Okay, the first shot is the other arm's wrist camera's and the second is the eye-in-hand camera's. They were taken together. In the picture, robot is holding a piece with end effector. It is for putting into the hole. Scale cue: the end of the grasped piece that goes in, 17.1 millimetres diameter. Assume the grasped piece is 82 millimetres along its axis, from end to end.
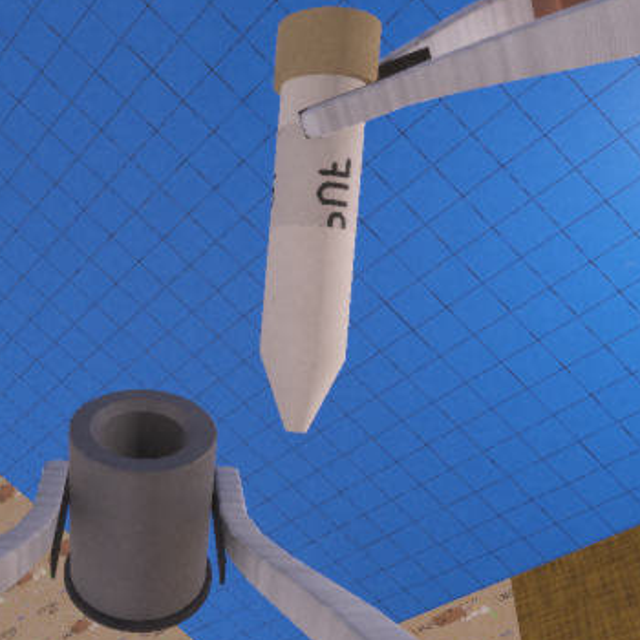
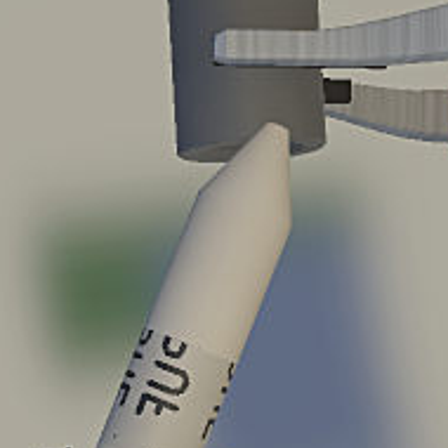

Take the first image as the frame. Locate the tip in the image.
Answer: [295, 430]
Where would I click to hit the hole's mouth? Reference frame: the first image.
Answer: [142, 427]
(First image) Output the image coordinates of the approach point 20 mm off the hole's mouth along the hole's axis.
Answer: [146, 340]
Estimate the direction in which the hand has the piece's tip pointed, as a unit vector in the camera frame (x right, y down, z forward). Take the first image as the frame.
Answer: [-0.08, 1.00, -0.01]
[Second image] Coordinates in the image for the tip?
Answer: [277, 128]
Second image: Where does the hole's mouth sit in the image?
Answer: [251, 151]
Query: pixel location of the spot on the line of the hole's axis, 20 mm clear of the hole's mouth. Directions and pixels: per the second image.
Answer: [256, 248]
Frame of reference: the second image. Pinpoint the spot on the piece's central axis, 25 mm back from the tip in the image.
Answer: [224, 261]
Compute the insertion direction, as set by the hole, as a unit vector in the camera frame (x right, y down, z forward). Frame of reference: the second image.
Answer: [-0.06, -1.00, 0.00]
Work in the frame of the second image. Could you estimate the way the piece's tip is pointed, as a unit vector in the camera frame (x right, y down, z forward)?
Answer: [0.37, -0.93, 0.04]
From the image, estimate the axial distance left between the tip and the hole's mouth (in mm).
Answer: 1.0
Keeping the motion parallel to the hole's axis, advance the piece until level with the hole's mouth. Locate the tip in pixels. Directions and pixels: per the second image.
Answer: [276, 122]
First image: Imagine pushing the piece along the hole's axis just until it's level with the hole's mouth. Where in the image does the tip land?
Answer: [295, 434]
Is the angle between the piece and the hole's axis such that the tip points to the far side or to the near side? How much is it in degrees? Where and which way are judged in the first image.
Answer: 25.4° to the near side
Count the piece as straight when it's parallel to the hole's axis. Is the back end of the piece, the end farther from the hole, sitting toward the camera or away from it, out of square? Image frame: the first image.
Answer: Away from it
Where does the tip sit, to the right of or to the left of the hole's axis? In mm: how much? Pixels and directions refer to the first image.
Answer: 30.9 mm right
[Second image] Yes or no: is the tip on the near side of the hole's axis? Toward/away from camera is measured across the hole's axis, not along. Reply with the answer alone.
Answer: yes
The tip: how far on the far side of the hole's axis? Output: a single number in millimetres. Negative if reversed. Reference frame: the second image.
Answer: -30.6
